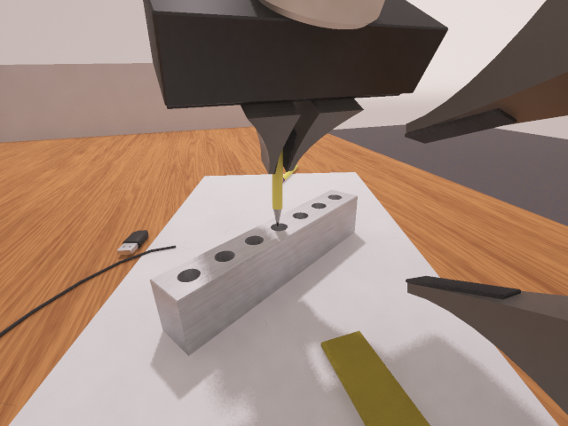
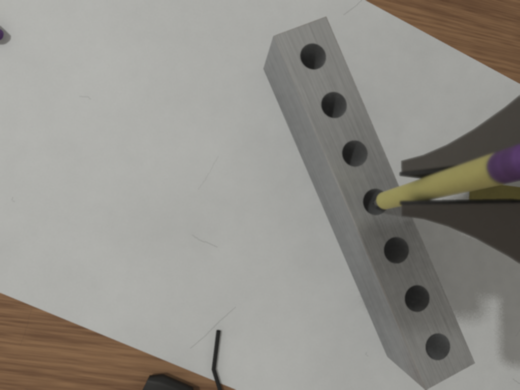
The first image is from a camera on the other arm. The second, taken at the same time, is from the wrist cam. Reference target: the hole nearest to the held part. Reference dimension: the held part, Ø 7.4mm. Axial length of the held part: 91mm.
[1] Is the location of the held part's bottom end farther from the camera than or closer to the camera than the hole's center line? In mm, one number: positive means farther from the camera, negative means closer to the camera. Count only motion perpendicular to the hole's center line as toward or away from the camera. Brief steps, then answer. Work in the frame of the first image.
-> The first image: leading end at (277, 226), hole at (279, 227)
The second image: leading end at (373, 203), hole at (375, 201)
Let g be the gap along the axis, d the offset away from the first image's camera, and s the offset to the right in the first image
s ≈ -1.2 mm
In the first image it looks 0.5 mm out along the axis: 0.89 g + 0.46 d = 0.5
In the second image it looks -0.9 mm out along the axis: 0.43 g - 0.81 d + 0.4 s = -0.9
Solving: g = 0.2 mm, d = 0.6 mm
=> 0.6
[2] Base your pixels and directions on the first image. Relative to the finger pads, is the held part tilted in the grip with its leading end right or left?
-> Left
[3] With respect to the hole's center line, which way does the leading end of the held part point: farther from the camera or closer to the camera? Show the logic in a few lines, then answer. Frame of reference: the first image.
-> If it were straight, the held part would be seen about 63° from end-on
It's seen about 70° from end-on
Its back end leans 70 - 63 = 7° farther from the camera, so its leading end points closer to the camera
=> Closer
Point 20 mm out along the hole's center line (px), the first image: (278, 201)
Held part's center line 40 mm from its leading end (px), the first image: (277, 170)
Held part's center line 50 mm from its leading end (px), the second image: (428, 188)
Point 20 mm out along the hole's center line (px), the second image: (397, 200)
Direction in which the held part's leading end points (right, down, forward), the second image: [-0.02, 0.12, 0.99]
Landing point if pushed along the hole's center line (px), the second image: (373, 203)
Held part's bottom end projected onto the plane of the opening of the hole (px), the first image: (277, 226)
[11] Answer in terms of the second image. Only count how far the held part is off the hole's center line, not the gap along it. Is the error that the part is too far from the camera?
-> No
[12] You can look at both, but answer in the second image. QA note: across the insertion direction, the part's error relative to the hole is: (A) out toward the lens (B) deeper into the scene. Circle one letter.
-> A
